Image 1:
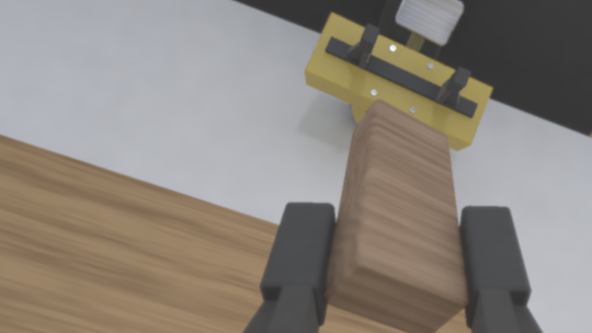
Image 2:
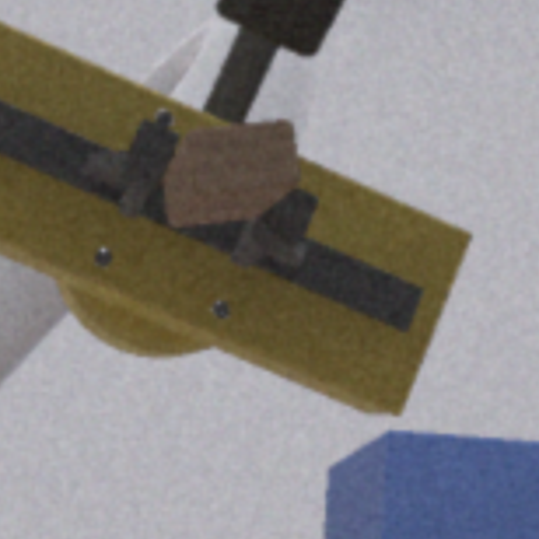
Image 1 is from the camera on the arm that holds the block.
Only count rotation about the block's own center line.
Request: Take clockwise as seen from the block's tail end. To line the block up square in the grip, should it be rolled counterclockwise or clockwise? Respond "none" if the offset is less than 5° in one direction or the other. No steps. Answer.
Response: counterclockwise

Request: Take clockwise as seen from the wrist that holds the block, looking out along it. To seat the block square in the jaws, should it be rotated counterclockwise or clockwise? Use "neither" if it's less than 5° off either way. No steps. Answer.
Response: counterclockwise
